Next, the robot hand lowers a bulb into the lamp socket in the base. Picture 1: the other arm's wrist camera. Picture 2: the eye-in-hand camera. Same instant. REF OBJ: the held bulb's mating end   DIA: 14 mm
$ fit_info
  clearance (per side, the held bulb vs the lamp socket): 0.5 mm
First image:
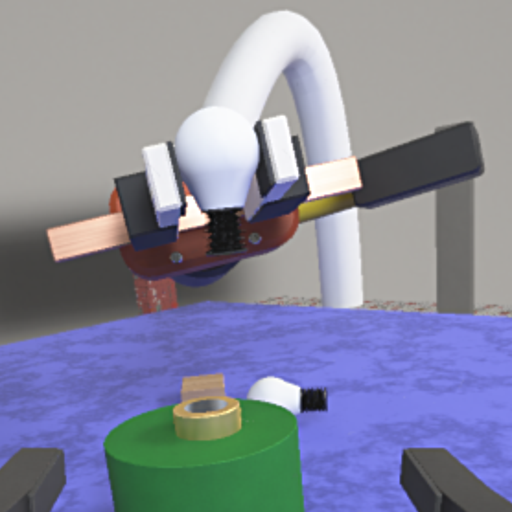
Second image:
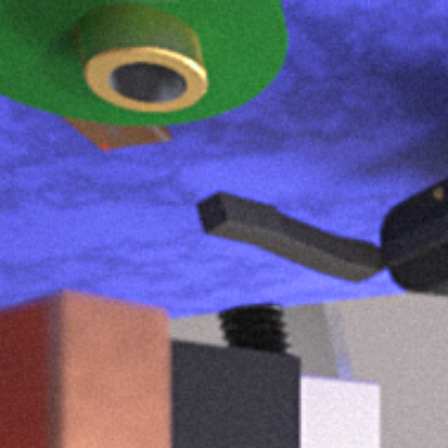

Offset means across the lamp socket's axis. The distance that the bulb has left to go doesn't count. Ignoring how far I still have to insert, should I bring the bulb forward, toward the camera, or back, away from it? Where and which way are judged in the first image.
I should bring it back.
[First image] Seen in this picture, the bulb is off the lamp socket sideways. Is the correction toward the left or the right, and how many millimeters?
Toward the left, 12.4 mm
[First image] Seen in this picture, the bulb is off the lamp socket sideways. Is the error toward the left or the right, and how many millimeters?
Toward the right, 12.4 mm
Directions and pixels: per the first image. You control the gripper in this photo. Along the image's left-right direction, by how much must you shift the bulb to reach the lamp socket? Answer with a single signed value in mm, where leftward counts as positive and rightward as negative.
+12.4 mm
